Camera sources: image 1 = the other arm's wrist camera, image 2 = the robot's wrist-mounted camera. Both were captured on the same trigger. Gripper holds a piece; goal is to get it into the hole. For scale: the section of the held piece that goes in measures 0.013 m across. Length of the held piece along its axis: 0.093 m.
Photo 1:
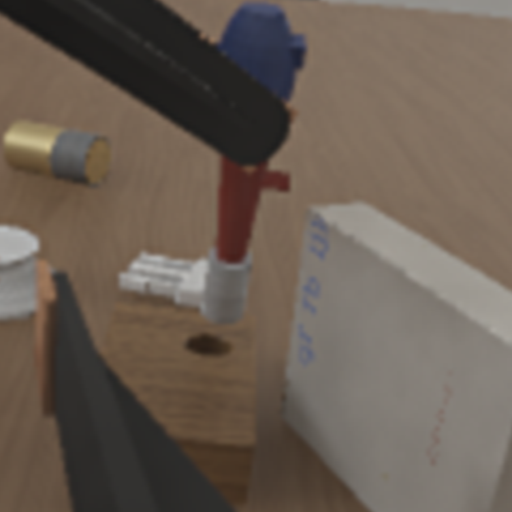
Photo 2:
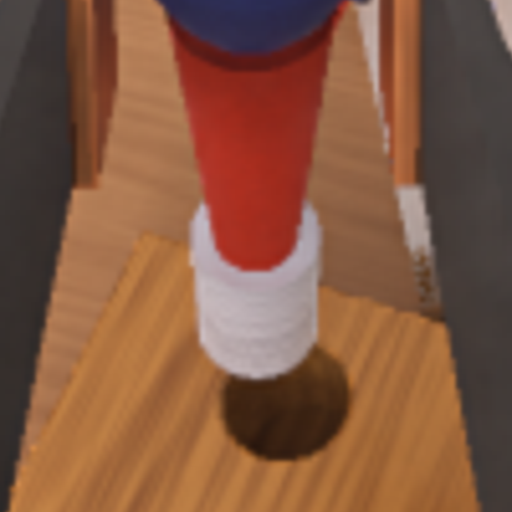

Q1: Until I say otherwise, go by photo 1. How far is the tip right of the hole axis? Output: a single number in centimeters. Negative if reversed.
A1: 0.30
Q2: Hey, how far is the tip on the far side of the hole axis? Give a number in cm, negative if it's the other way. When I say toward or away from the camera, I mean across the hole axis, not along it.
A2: 0.30
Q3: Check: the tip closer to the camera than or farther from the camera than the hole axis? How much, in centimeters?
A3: Farther, 0.30 cm
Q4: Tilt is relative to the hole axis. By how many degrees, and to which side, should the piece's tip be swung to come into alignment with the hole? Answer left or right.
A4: 3 degrees, right
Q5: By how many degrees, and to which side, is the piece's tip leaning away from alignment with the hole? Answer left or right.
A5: 3 degrees, left
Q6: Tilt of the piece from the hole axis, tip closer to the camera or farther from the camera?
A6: Farther
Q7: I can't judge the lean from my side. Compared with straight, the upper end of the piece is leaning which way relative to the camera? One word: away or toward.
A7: toward
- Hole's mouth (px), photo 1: (208, 344)
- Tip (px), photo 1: (221, 313)
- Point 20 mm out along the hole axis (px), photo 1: (214, 283)
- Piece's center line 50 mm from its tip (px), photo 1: (244, 160)
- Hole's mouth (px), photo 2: (285, 397)
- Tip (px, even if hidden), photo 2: (257, 325)
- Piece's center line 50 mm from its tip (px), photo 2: (252, 61)
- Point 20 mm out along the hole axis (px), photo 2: (254, 308)
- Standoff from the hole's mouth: 0.94 cm
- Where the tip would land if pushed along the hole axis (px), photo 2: (271, 365)
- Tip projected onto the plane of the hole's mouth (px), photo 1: (218, 341)
